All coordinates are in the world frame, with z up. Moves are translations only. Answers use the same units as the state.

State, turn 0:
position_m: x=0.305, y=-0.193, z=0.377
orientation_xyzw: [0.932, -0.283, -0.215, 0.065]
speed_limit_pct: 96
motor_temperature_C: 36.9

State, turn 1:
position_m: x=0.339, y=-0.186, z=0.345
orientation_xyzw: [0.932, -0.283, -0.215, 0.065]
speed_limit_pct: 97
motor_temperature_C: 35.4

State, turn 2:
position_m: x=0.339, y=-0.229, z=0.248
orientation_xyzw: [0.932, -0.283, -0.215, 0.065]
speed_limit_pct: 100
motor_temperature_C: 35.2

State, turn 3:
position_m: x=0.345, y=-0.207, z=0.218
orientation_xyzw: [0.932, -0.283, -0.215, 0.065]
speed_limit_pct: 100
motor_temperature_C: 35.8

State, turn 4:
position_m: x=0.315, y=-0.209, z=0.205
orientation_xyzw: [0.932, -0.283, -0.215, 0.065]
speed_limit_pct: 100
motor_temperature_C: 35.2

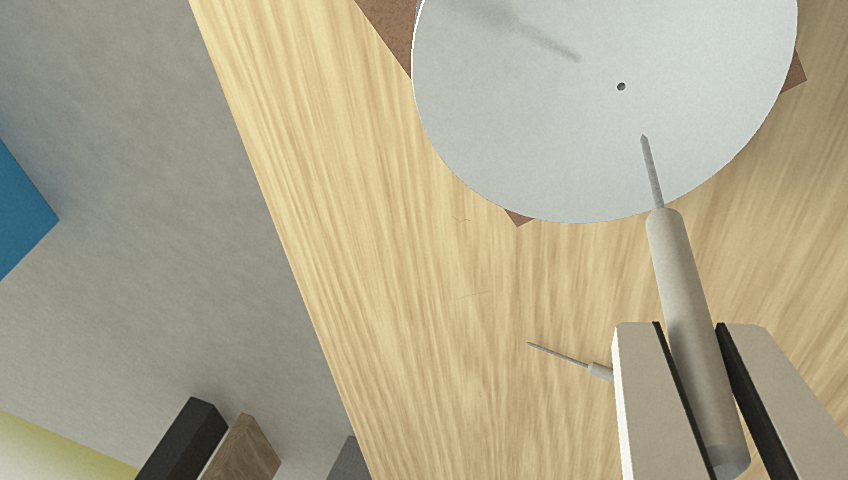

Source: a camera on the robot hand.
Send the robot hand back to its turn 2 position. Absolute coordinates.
x=0.339, y=-0.229, z=0.248

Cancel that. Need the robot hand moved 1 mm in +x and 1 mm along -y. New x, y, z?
x=0.316, y=-0.210, z=0.205
